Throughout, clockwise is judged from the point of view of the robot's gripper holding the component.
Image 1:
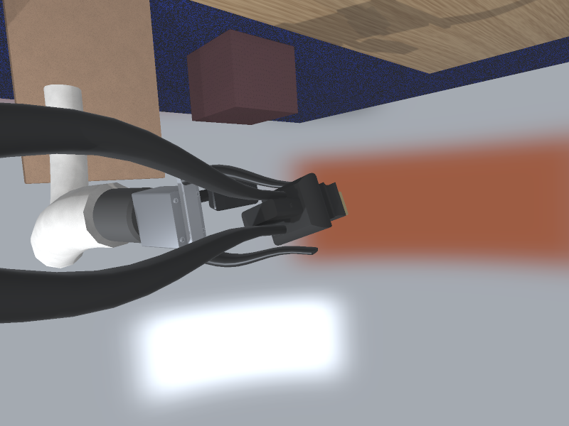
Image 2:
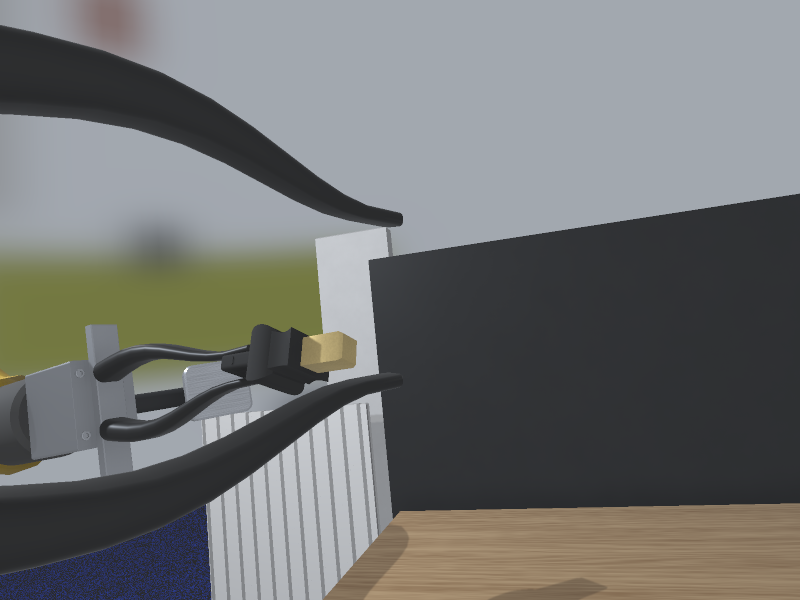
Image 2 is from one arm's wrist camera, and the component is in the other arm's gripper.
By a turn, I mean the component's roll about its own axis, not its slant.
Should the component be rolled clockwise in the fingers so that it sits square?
yes
